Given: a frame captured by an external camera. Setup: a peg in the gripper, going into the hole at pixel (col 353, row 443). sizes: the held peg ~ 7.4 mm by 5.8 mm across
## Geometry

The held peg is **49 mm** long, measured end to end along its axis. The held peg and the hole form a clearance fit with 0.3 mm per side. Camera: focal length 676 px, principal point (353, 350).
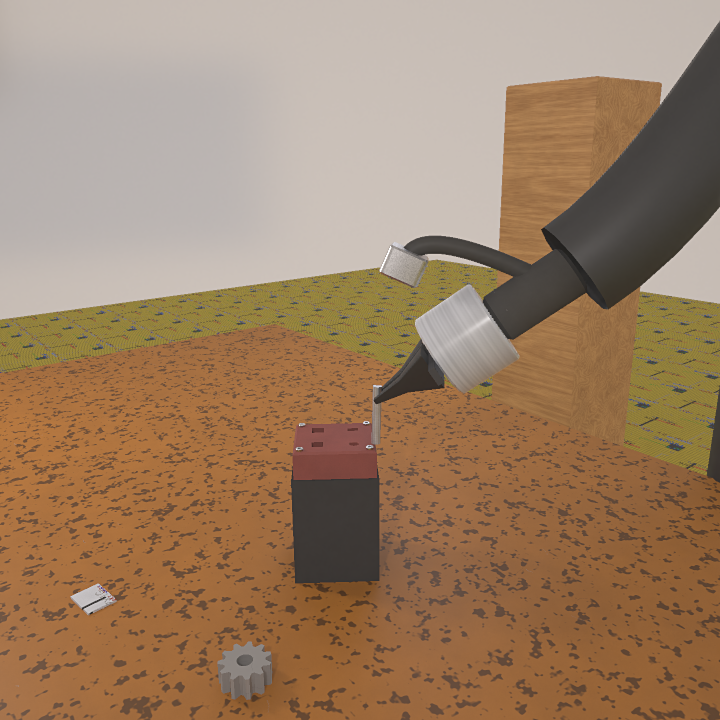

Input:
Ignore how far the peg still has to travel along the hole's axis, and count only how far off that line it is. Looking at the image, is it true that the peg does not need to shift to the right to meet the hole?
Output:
Yes
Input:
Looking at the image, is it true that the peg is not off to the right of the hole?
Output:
No
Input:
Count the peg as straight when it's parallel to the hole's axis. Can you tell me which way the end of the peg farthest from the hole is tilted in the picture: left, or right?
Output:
Right
